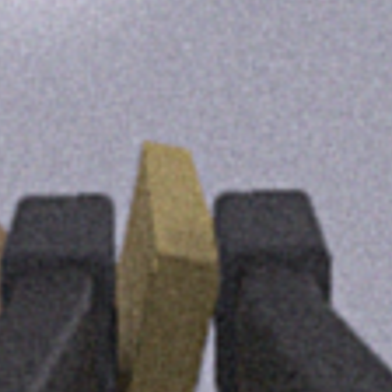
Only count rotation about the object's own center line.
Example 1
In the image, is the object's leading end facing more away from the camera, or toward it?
Away

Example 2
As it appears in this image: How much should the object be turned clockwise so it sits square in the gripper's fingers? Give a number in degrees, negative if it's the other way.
-13

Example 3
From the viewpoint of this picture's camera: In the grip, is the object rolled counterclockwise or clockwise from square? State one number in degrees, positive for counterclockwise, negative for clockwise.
-13
